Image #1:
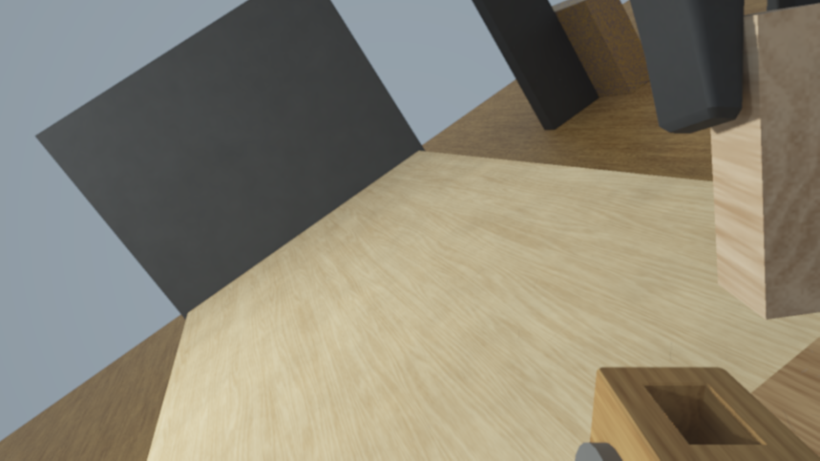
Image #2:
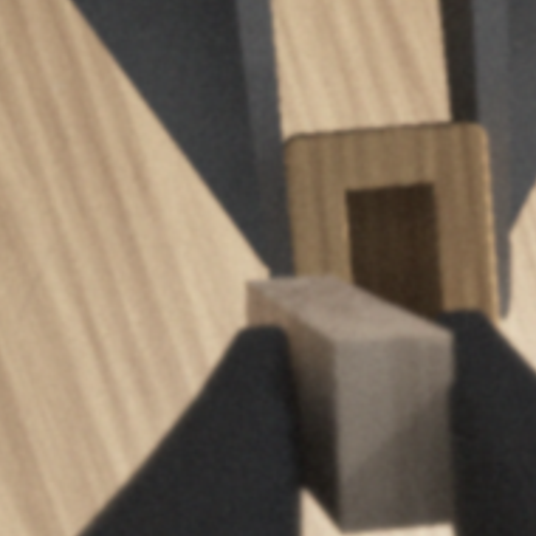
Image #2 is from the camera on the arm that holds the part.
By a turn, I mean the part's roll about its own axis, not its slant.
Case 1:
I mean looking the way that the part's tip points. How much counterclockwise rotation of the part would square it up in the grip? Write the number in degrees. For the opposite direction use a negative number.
3

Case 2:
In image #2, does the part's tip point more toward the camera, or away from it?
Away

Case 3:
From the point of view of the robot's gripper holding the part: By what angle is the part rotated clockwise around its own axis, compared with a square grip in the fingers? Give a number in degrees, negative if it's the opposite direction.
3

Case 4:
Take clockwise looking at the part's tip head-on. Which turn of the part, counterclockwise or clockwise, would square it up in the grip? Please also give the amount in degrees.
3 deg clockwise
